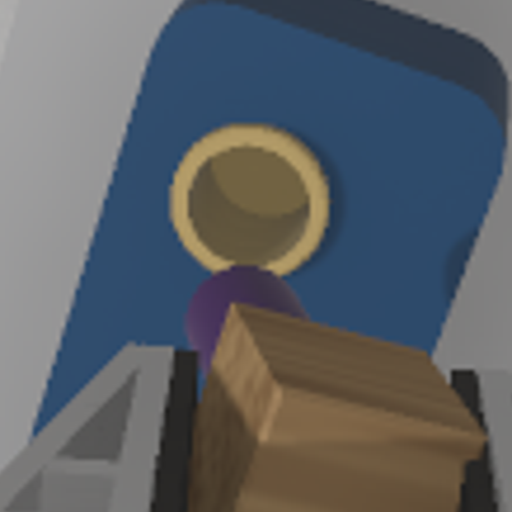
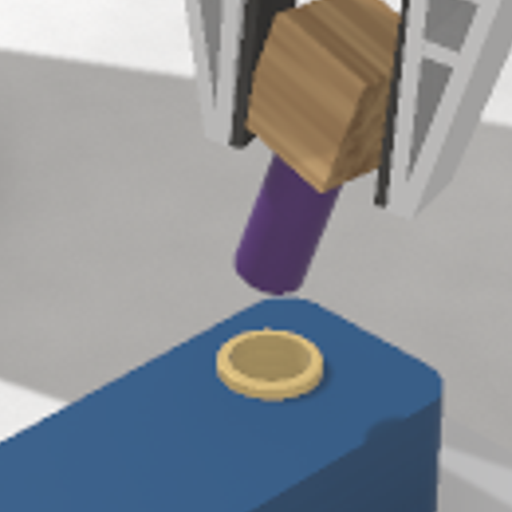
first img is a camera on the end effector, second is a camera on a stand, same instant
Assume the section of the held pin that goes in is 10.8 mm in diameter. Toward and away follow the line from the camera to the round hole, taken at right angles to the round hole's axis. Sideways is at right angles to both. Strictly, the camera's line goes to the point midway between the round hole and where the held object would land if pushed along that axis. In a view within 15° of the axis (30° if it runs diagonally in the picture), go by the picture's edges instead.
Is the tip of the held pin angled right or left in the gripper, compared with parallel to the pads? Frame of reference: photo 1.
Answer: Left
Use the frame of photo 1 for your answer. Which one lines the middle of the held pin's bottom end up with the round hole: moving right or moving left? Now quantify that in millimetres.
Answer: 3.2 mm left
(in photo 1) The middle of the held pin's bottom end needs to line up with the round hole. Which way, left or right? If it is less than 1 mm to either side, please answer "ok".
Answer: Left
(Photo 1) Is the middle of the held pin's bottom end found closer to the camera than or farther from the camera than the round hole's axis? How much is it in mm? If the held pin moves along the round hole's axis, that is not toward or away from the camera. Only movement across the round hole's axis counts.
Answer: 4.3 mm farther
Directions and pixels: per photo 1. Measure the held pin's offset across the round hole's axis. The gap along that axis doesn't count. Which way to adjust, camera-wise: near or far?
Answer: Near.
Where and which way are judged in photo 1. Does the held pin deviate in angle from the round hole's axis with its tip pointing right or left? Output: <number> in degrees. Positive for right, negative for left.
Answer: -16
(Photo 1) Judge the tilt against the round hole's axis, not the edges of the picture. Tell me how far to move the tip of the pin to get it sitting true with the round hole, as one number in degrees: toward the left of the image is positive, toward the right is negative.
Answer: -16°
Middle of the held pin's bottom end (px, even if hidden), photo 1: [240, 316]
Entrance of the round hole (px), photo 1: [248, 206]
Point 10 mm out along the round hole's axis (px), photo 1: [236, 236]
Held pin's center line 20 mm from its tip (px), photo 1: [281, 393]
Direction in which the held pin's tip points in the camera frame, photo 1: [-0.21, -0.38, 0.90]
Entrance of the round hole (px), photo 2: [270, 357]
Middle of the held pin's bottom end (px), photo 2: [266, 274]
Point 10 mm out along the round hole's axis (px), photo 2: [271, 302]
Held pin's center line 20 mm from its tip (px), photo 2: [306, 173]
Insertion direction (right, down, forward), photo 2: [0.02, 0.87, 0.49]
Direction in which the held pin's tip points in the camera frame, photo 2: [-0.24, 0.76, 0.61]
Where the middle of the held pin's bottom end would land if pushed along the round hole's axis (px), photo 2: [263, 377]
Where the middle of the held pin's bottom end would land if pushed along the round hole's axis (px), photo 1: [263, 257]
